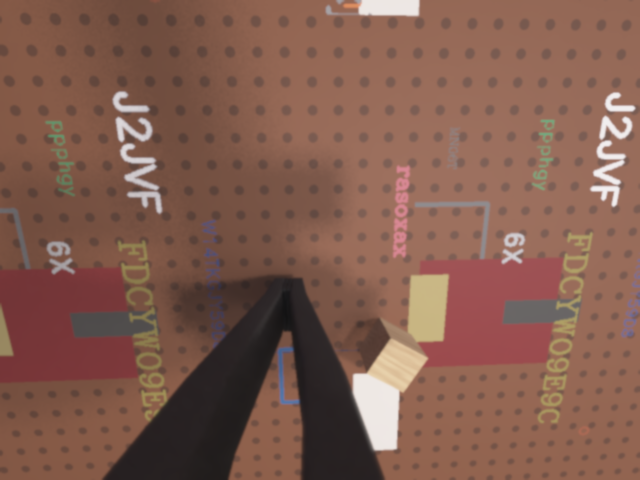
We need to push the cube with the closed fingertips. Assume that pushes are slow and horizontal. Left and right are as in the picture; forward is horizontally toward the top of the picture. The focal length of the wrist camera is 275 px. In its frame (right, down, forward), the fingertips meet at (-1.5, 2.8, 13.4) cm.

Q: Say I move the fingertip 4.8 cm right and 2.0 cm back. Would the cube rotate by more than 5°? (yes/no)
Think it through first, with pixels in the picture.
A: The push goes from (289, 297) to (384, 332).
In the picture, it goes mostly right.
The center of mass is at (390, 352).
The push's line passes above the center of mass.
Pushing right, above the center of mass, turns it clockwise.
Answer: yes
